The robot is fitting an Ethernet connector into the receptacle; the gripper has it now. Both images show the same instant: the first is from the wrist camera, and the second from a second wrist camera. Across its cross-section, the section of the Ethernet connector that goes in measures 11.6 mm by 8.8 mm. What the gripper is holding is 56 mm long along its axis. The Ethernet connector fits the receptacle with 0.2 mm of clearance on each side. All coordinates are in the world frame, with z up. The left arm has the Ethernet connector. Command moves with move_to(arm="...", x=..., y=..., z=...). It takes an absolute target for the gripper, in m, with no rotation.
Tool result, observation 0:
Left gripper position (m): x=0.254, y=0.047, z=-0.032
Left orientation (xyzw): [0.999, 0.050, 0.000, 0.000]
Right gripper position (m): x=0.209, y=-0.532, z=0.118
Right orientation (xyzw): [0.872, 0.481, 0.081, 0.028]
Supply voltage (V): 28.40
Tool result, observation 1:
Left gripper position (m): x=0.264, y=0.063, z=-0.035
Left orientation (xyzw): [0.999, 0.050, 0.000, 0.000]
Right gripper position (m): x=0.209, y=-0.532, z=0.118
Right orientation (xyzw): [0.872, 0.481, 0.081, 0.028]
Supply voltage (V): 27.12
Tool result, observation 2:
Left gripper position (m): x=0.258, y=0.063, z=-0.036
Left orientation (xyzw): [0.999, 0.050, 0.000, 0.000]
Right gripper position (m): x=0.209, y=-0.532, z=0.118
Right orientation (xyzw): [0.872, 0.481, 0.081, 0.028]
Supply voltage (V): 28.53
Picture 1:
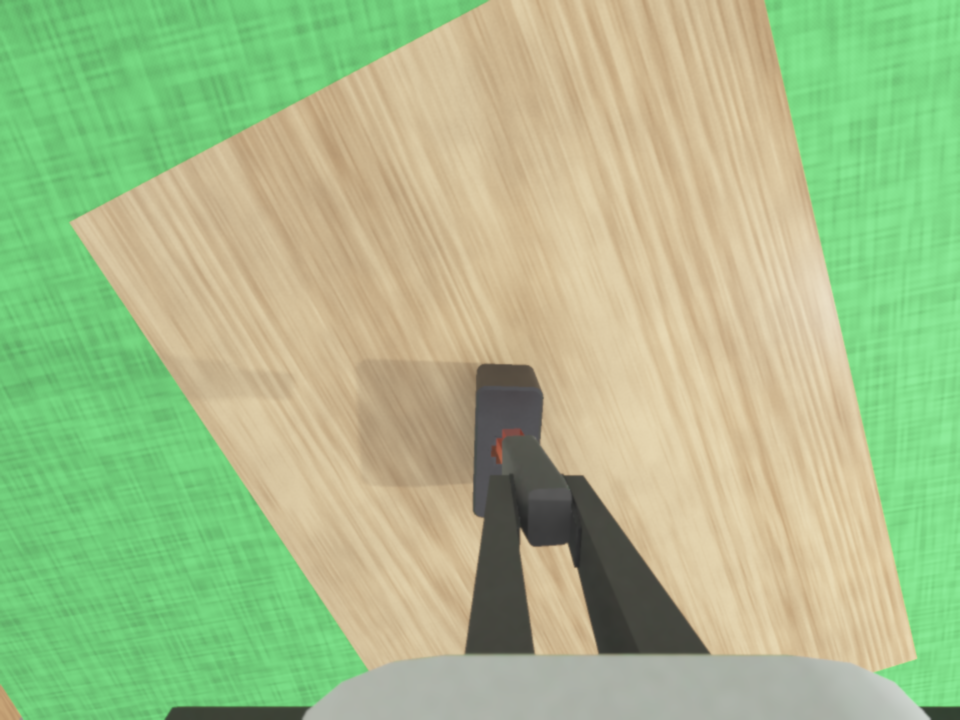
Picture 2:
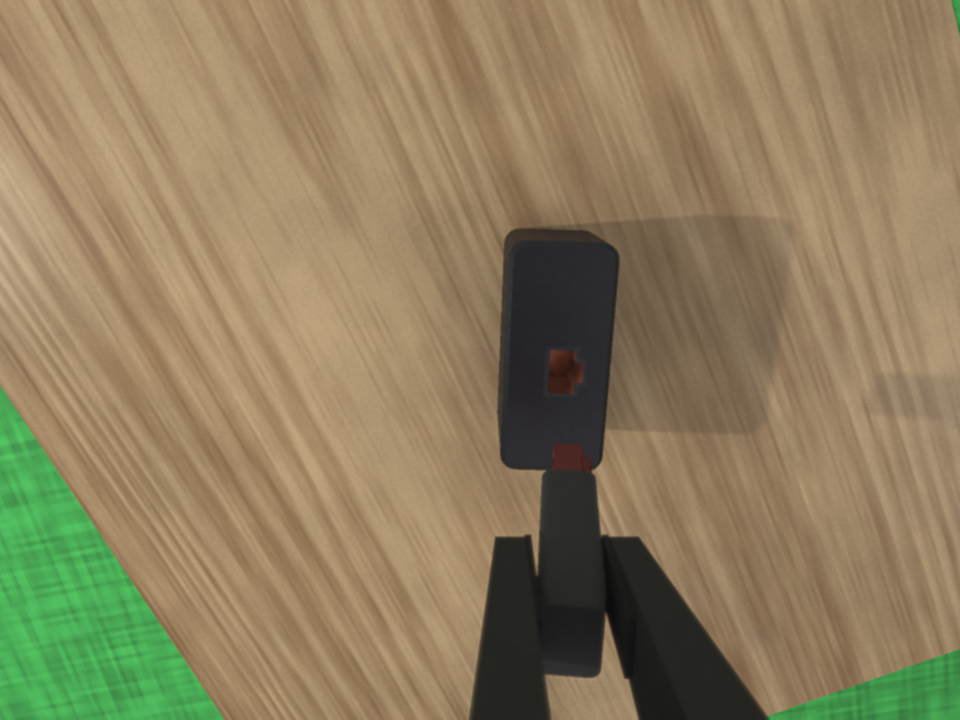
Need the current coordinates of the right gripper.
x=0.209, y=-0.532, z=0.118
